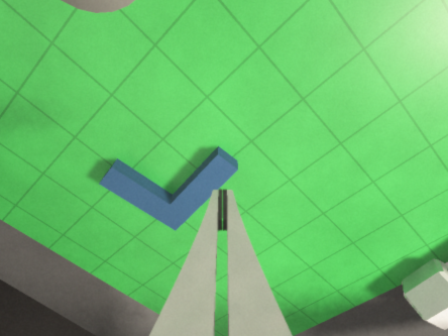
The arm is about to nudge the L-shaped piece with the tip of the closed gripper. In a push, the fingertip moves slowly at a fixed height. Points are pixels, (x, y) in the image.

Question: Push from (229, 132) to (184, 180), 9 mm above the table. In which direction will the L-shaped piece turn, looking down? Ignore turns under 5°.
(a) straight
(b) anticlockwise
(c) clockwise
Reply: a
